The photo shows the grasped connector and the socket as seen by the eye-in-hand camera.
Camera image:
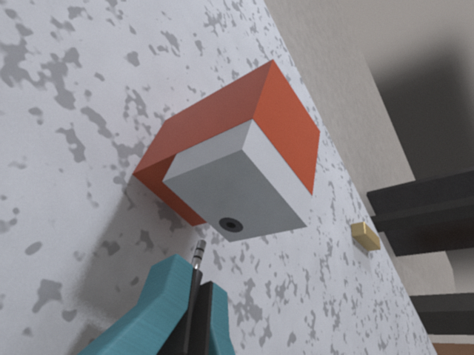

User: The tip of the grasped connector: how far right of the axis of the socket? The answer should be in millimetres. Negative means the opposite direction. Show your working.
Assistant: Tip at (202, 241), socket at (231, 225)
Gap along the axis ≈ 9.1 mm
Pushed straight in, it lands at (209, 222)
Its miss has a component of 21.3 px left
Scale that way ≈ 2.46 px/mm
Offset = 21.3 / 2.46 = 8.7 mm
Answer: -8.7

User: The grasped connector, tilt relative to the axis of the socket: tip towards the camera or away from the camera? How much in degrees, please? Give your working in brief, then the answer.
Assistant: If it were straight, the grasped connector would be seen about 61° from end-on
It's seen about 57° from end-on
Its rear end leans 61 - 57 = 4° towards the camera, so its tip points away from the camera
Answer: 4° away

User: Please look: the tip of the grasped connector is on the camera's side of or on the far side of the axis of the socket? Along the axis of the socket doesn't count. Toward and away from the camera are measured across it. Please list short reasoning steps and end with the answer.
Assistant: Tip at (202, 241), socket at (231, 225)
Gap along the axis ≈ 9.1 mm
Pushed straight in, it lands at (209, 222)
Its miss has a component of 4.5 px away from the camera
Scale that way ≈ 1.32 px/mm
Offset = 4.5 / 1.32 = 3.4 mm
Answer: Far side

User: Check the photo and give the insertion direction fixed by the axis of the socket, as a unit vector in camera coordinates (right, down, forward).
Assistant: [0.24, -0.73, 0.64]

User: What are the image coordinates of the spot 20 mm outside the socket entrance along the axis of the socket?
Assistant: (217, 269)

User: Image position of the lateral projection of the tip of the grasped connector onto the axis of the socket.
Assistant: (225, 244)
